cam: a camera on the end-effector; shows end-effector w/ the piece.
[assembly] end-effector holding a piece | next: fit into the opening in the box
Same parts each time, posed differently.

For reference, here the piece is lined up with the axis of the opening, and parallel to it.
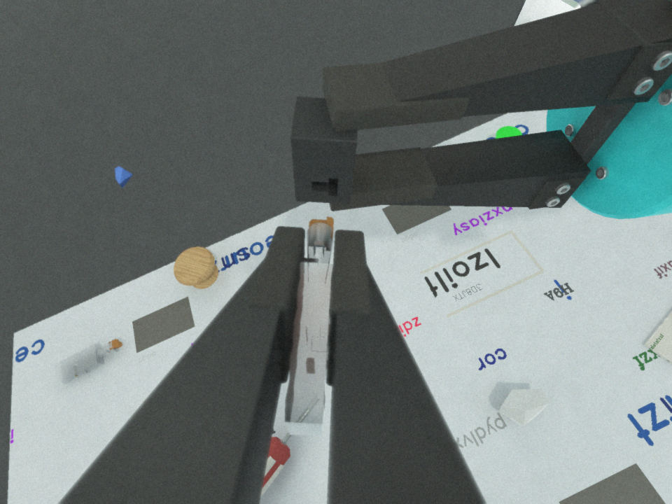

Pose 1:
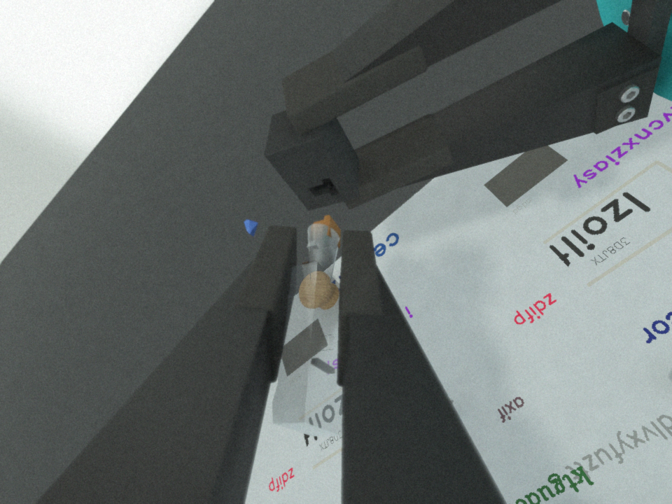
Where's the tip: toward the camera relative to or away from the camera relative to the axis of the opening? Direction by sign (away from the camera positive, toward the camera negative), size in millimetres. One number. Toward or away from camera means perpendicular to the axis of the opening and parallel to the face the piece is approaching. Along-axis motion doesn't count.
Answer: -0.6

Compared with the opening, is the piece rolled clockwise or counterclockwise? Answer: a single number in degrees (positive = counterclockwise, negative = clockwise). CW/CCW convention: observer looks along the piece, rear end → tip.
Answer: 1
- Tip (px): [324, 222]
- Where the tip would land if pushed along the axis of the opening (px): [327, 188]
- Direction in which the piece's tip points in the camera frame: [0.05, -0.84, 0.54]

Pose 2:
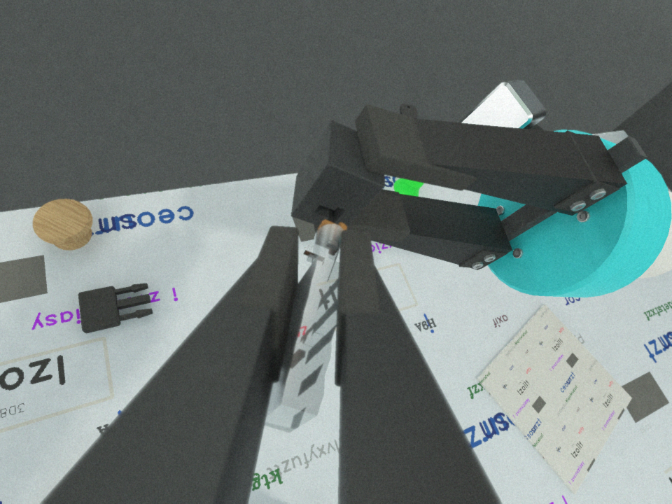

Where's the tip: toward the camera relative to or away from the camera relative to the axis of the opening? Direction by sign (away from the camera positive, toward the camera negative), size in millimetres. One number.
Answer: -3.5

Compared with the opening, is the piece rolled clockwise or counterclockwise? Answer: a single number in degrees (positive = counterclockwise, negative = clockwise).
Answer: 4
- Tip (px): [332, 225]
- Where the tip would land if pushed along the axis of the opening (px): [333, 206]
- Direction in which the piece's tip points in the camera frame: [0.16, -0.76, 0.63]

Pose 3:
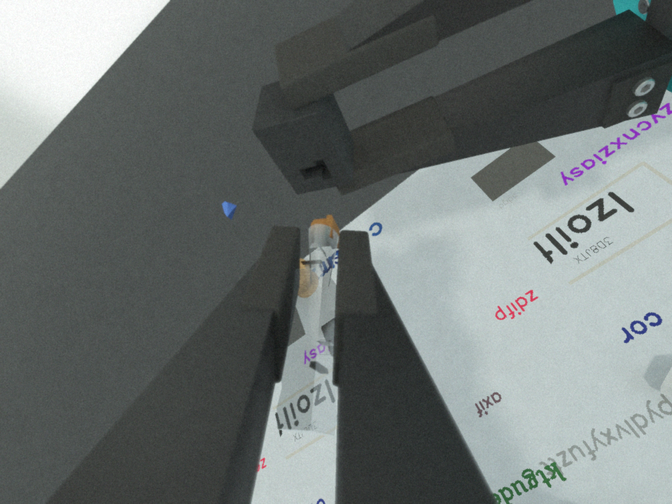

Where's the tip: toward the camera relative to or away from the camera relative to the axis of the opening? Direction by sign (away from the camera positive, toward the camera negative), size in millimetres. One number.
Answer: 9.0

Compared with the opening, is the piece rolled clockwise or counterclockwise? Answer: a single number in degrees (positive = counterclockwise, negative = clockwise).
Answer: -4
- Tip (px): [324, 220]
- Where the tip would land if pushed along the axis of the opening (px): [327, 192]
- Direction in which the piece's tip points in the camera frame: [0.06, -0.89, 0.46]

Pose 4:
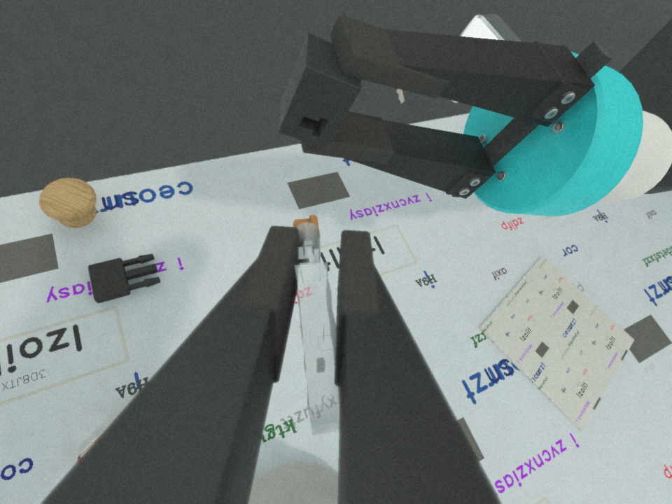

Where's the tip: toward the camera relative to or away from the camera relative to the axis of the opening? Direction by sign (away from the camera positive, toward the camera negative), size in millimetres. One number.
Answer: 3.5

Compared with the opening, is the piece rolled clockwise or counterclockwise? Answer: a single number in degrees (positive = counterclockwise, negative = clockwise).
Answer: 22
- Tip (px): [304, 221]
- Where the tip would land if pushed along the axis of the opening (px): [308, 132]
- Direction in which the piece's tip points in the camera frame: [-0.13, -0.85, 0.50]
